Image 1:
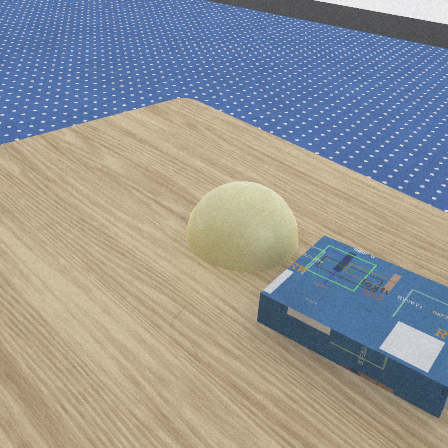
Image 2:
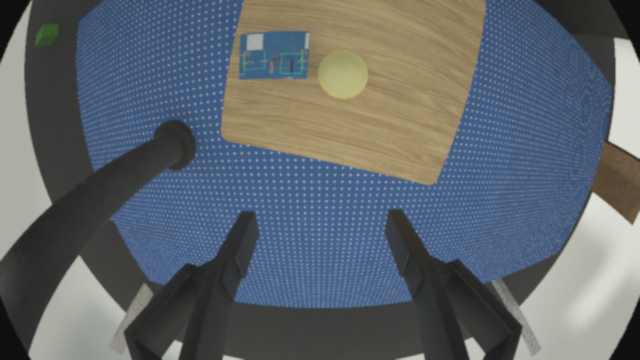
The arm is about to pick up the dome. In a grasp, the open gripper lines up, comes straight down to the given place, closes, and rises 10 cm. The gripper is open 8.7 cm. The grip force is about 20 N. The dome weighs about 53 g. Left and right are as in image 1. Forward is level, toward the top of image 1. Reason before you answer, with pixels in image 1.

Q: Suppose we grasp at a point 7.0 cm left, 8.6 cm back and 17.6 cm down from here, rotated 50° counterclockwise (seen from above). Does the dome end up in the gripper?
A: Open fingertips: (192, 234) and (334, 216)
Their height above the table: 2.3 cm
Way in: clear.
The fingers overlap it by 1.0 cm from their tips.
They meet a corner or a slope.
That's too steep for friction to hold.
Answer: No
